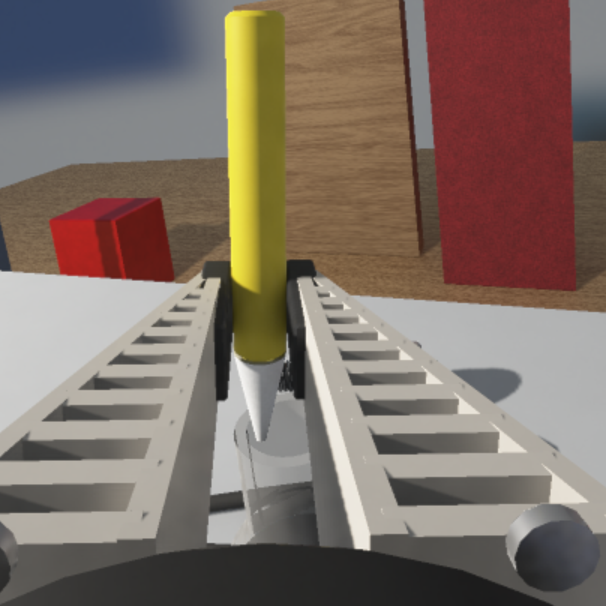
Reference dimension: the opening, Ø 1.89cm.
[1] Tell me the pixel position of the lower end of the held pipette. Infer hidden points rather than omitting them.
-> (261, 438)

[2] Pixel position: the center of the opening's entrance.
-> (288, 426)

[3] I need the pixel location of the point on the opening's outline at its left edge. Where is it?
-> (246, 433)

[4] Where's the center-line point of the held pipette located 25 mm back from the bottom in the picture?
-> (259, 331)

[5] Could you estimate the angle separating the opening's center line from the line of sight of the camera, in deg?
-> 53

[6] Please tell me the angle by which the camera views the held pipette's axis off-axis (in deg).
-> 52

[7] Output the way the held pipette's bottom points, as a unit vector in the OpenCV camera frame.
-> [0.01, 0.98, 0.20]

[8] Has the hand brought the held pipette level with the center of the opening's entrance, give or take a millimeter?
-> yes

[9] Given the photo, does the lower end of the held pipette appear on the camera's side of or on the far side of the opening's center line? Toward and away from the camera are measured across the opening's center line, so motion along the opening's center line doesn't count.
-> camera's side

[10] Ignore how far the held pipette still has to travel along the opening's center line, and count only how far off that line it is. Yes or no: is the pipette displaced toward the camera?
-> Yes

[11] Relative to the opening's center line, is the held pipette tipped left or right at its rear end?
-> right

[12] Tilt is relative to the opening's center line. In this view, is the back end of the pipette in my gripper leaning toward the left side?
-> No

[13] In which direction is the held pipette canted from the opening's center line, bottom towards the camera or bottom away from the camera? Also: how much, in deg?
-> 1 deg away

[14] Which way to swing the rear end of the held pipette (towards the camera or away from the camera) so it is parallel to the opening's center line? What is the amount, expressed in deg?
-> 1 deg away

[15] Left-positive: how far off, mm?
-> 6.3 mm

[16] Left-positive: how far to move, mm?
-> -6.3 mm
